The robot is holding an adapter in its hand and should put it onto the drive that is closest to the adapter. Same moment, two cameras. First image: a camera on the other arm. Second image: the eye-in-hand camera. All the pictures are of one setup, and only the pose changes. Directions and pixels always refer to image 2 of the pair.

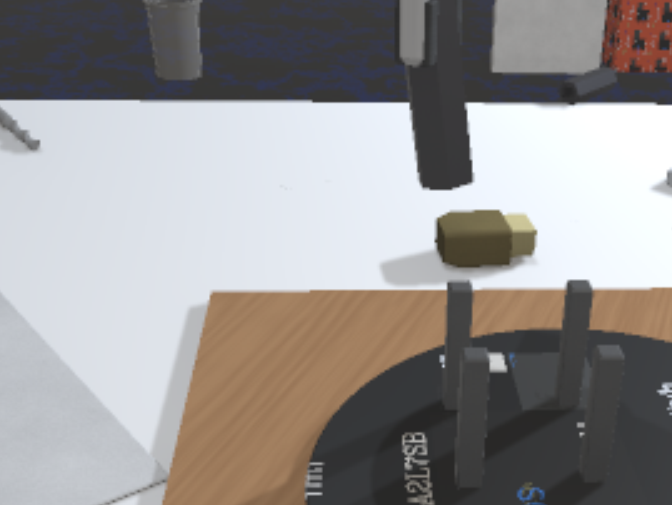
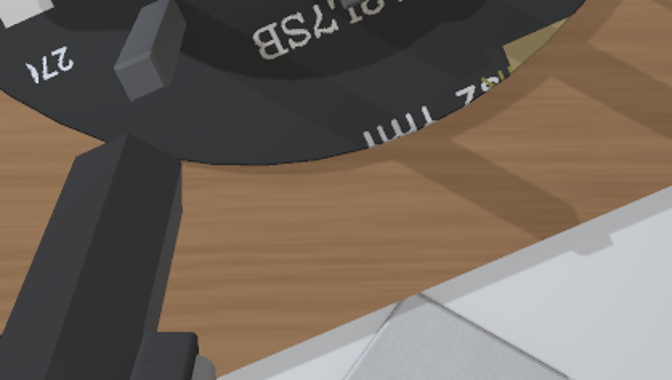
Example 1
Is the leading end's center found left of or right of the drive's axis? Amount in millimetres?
right, 3.0 mm
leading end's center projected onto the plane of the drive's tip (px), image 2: (153,107)

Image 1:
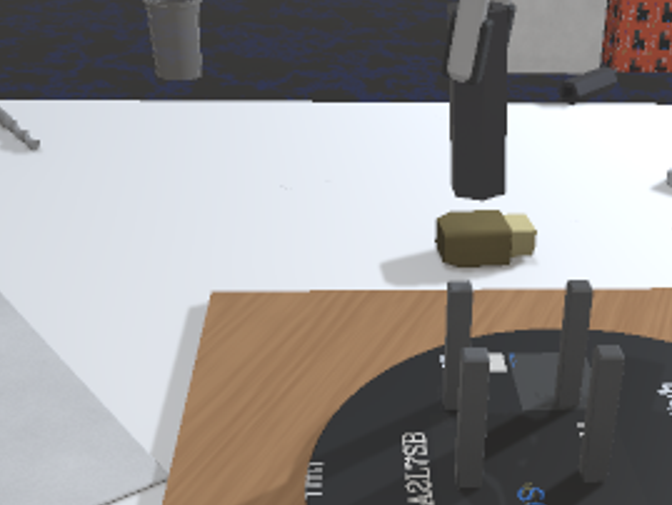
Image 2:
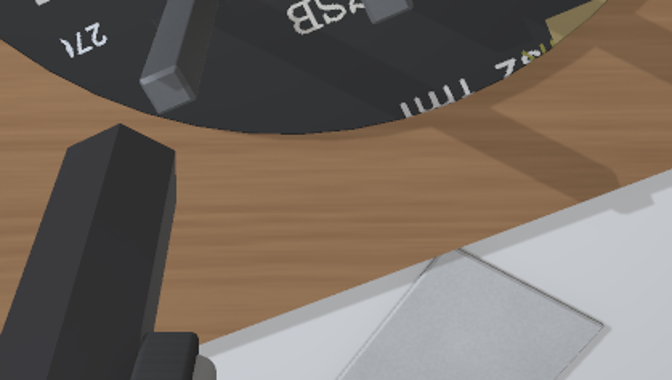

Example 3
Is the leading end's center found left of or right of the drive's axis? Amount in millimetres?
left, 2.4 mm
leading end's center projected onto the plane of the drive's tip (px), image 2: (155,73)
